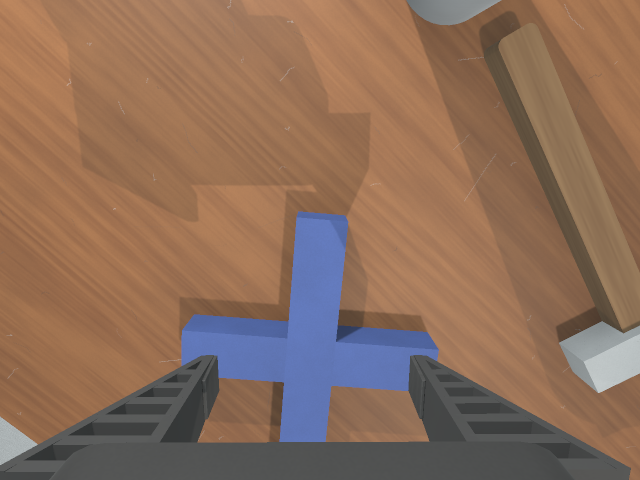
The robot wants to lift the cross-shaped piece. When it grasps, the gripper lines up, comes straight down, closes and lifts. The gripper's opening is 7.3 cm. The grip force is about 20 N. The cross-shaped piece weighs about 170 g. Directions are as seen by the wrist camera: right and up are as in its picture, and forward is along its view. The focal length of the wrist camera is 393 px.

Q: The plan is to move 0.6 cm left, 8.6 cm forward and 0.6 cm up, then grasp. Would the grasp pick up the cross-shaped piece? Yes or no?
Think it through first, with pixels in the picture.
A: Open fingertips: (245, 314) and (366, 315)
Their height above the table: 0.9 cm
Way in: a finger hits the cross-shaped piece at (239, 336).
Answer: No

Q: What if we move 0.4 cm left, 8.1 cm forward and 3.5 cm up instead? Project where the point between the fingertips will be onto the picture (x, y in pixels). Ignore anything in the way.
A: (309, 266)

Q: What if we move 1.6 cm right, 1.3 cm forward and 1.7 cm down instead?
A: (353, 402)

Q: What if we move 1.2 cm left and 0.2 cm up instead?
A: (284, 367)

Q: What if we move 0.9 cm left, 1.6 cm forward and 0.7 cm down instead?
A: (292, 376)

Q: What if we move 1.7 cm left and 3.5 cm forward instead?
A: (279, 348)

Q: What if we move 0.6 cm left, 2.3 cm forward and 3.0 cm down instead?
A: (301, 422)

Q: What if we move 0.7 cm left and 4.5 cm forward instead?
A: (301, 342)

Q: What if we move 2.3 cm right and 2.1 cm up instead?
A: (373, 319)
